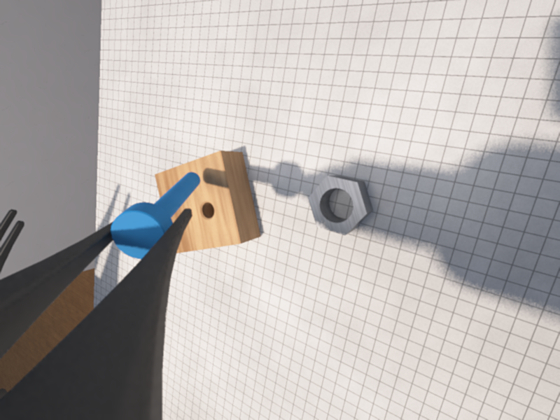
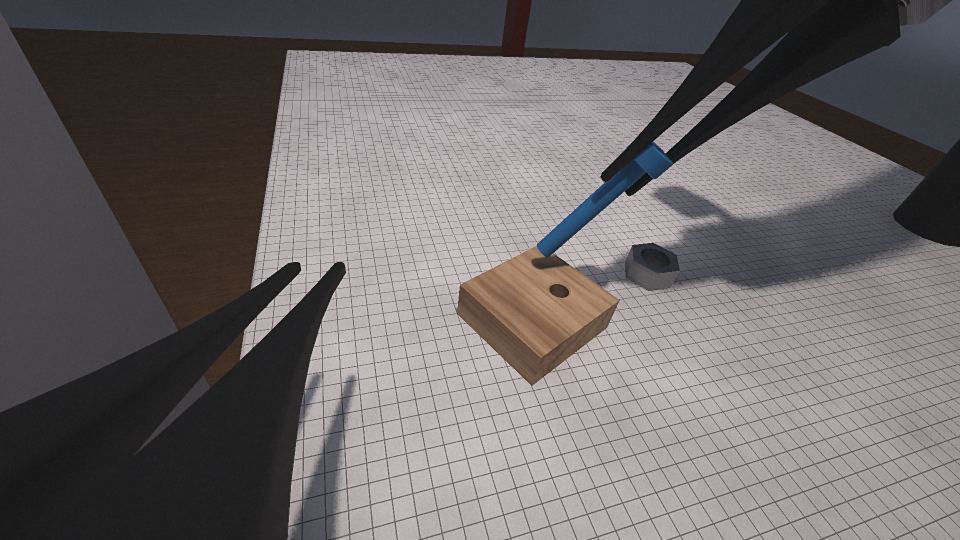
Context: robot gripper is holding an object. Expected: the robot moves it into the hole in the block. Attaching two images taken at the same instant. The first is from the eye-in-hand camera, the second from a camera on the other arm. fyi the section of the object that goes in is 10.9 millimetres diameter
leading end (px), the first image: (192, 179)
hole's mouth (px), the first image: (207, 210)
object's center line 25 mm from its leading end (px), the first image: (181, 191)
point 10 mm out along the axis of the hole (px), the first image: (197, 212)
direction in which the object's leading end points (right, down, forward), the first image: [0.00, -0.37, 0.93]
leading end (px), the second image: (543, 250)
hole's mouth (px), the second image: (559, 289)
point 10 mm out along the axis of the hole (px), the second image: (563, 277)
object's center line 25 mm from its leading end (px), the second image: (573, 223)
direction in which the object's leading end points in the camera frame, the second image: [-0.62, 0.60, 0.51]
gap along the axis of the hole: 13.3 mm
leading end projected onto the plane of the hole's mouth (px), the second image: (539, 266)
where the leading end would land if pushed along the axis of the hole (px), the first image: (206, 179)

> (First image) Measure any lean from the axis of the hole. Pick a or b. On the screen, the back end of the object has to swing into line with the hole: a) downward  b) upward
b

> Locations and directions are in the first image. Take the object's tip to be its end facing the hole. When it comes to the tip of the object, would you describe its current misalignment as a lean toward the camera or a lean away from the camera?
Away

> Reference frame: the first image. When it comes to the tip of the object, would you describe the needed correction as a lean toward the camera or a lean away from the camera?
Toward

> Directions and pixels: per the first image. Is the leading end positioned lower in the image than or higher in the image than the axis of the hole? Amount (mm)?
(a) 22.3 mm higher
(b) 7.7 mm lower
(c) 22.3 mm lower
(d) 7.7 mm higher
a

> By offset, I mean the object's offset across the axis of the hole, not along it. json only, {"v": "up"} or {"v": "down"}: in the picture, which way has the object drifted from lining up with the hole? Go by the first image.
{"v": "up"}

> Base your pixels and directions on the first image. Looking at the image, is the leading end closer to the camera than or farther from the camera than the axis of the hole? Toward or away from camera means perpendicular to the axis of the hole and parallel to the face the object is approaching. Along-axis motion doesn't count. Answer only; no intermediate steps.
closer

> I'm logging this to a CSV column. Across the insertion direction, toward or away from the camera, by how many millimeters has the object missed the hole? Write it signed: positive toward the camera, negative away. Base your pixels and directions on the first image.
2.7

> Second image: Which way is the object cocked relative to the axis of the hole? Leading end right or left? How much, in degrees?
30° left

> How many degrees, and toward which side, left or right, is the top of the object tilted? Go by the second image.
30 degrees, right

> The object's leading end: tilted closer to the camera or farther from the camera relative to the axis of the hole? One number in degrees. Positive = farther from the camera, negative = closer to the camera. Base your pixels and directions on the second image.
-11
